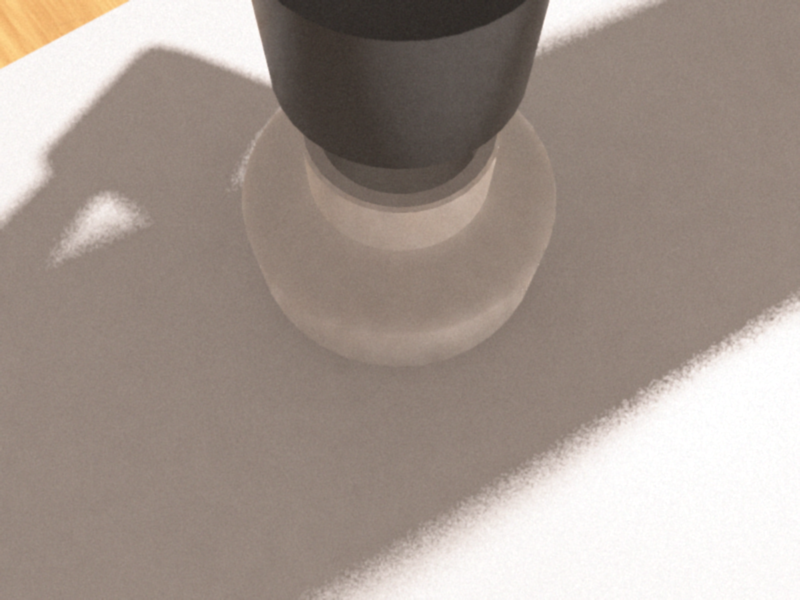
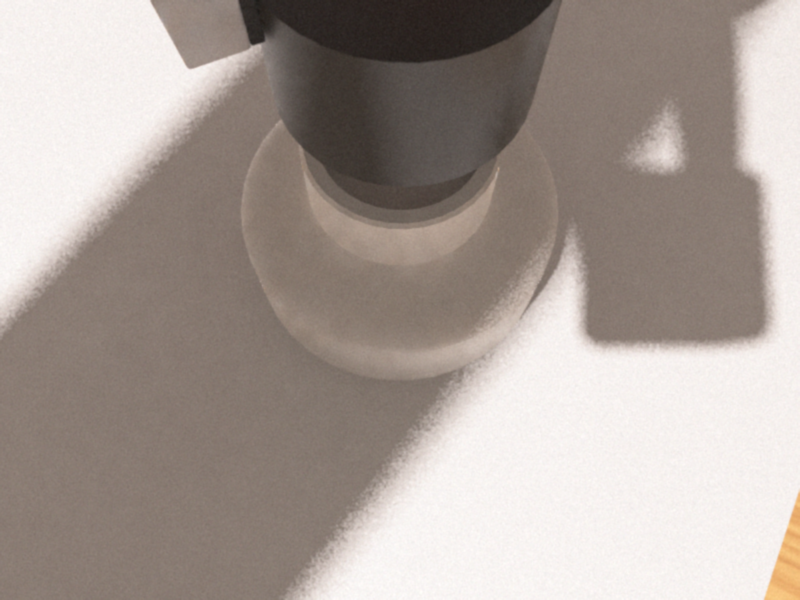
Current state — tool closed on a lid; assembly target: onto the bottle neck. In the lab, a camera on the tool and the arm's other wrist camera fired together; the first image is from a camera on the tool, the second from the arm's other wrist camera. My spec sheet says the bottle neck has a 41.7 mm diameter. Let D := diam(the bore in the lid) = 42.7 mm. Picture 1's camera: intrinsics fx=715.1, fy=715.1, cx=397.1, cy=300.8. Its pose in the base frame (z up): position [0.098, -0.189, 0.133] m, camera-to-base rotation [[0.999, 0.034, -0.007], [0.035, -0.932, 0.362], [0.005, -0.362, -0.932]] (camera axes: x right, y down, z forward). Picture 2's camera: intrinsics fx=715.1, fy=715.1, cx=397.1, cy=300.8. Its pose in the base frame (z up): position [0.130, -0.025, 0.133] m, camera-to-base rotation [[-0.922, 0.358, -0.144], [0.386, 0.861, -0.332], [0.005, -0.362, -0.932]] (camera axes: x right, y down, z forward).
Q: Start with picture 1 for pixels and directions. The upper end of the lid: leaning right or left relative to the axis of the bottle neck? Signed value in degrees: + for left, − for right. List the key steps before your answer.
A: Lower end at [399, 57]
10 mm back along its center line: [400, 16]
If it were straight, that would be at [400, 16]
The difference has a component of 0.0 px right
At about 5.99 px/mm, that's 0.0 / 5.99 = 0.0 mm
Its upper end leans asin(0.0 / 10) = 0° that way
Answer: 0
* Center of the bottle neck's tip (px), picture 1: [400, 120]
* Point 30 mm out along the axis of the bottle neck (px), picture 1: [401, 12]
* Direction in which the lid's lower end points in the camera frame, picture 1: [-0.01, 0.36, 0.93]
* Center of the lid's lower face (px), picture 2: [403, 72]
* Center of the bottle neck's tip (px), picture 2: [400, 135]
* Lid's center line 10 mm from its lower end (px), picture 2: [404, 32]
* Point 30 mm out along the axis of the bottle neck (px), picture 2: [402, 29]
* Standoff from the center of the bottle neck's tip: 19.1 mm
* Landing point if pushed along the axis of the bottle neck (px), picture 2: [402, 134]
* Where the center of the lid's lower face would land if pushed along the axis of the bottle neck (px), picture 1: [398, 120]
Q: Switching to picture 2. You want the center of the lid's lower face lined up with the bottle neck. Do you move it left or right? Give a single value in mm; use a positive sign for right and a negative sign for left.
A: -0.2
